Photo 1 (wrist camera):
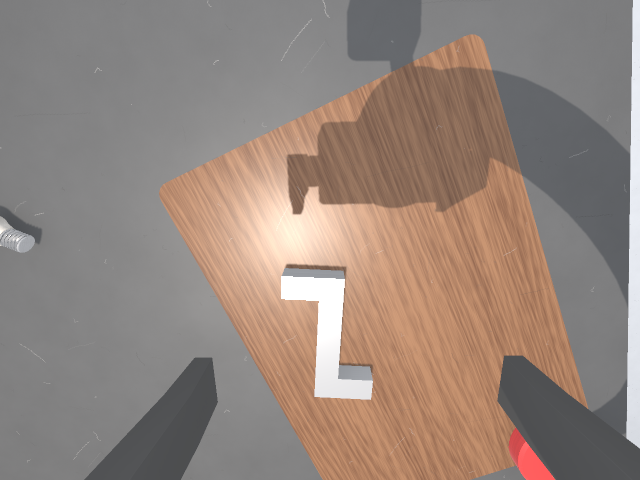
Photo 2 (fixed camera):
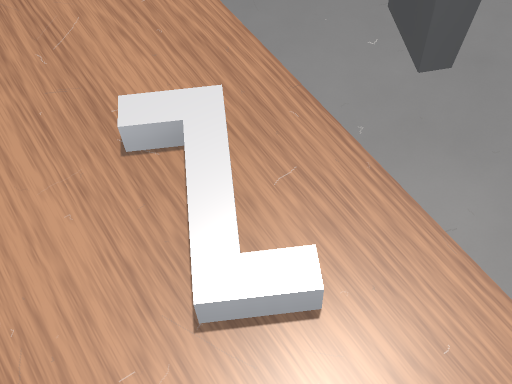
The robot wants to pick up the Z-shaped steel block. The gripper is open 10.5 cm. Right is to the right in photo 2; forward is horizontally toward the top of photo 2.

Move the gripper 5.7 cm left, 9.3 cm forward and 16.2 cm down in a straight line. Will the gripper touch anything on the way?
Yes
